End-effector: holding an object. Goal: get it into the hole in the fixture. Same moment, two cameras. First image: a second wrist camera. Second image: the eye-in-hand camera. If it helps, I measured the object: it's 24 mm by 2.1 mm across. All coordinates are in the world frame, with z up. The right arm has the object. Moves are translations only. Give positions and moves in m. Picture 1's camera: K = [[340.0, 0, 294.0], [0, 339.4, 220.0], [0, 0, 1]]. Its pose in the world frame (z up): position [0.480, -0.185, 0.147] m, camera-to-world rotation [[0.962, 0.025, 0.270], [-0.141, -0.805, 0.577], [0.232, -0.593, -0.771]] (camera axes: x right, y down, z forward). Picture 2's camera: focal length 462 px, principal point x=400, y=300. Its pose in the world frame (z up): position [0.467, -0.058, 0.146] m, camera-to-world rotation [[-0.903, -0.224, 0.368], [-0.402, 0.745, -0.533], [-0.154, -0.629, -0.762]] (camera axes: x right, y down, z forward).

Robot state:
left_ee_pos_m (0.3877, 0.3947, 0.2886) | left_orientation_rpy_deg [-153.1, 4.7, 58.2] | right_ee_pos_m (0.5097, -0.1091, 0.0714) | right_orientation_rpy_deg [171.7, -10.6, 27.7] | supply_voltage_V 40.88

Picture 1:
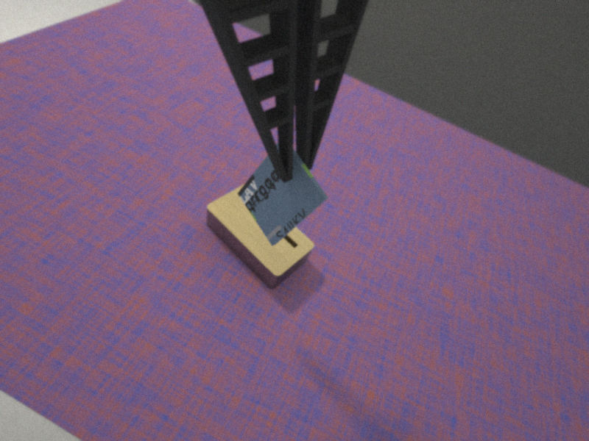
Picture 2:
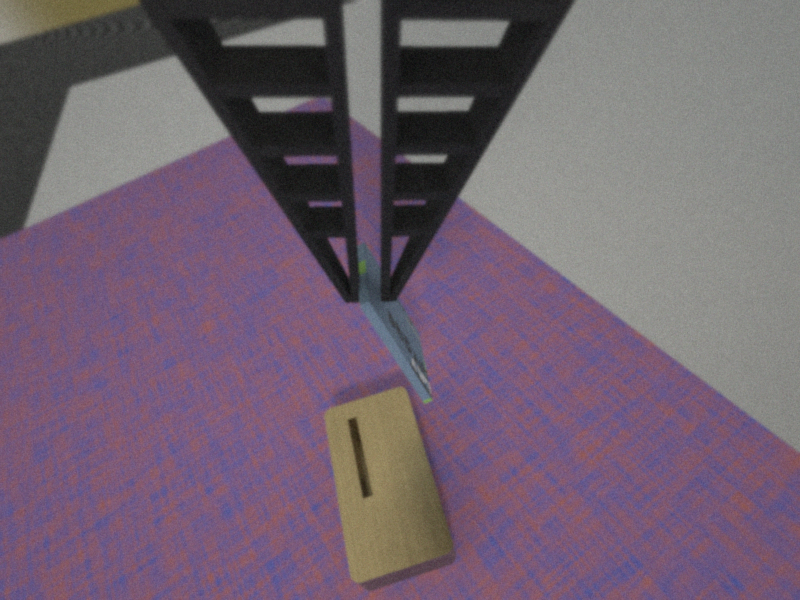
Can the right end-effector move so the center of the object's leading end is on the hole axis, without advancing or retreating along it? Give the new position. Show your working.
Now at (0.5097, -0.1091, 0.0714)
Move by (0.0170, 0.0177, 0.0000)
x: 0.5097 + 0.0170 = 0.5267
y: -0.1091 + 0.0177 = -0.0914
z: 0.0714 + 0.0000 = 0.0714
=> (0.5267, -0.0914, 0.0714)
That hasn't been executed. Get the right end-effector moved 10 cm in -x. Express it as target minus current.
(-0.1000, 0.0000, 0.0000)
